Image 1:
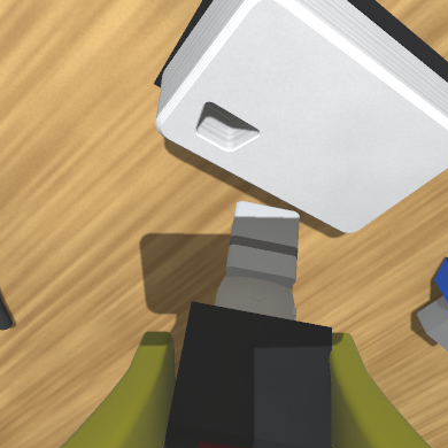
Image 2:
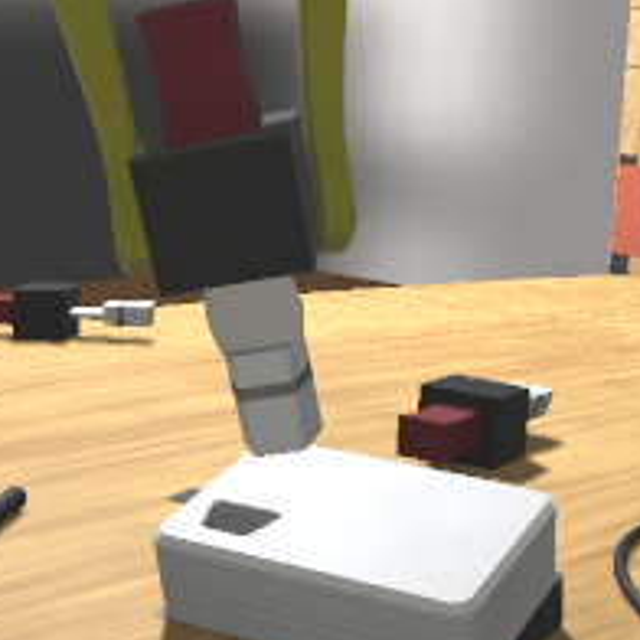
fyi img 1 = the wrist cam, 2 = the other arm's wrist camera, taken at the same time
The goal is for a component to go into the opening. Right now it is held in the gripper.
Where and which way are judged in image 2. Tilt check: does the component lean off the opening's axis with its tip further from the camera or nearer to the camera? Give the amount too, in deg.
4 degrees nearer

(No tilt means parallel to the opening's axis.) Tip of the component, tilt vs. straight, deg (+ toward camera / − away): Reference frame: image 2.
4°
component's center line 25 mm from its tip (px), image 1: [256, 296]

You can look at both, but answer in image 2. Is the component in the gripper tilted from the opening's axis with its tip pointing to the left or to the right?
right

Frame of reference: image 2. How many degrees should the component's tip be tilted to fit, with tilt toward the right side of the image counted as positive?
-5°
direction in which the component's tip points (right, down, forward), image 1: [0.11, -0.79, 0.60]
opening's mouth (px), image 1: [223, 130]
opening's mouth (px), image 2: [236, 518]
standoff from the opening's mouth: 22 mm
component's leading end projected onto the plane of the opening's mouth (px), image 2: [291, 536]
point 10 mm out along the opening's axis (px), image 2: [230, 477]
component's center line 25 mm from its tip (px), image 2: [257, 328]

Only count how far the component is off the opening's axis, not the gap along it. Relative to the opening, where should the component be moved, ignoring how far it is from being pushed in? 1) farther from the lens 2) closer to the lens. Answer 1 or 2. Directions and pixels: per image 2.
1

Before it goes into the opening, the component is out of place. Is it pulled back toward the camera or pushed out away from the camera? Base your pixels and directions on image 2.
Pulled back
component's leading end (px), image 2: [282, 443]
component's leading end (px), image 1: [264, 219]
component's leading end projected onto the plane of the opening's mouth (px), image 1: [263, 159]

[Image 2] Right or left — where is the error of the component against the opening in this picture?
Right

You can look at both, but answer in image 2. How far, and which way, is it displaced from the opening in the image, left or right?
11 mm right

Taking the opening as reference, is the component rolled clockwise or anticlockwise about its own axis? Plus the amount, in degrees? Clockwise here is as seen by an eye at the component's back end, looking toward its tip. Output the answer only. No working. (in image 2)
26 degrees anticlockwise

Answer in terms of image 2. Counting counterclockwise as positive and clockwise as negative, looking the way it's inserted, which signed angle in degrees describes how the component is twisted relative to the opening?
26°

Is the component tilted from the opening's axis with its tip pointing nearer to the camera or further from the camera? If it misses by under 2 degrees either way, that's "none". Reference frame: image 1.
further

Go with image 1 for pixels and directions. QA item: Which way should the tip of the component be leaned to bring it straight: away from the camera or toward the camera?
The tip should be leaned 4° toward the camera.

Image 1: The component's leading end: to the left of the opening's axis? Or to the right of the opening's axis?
right
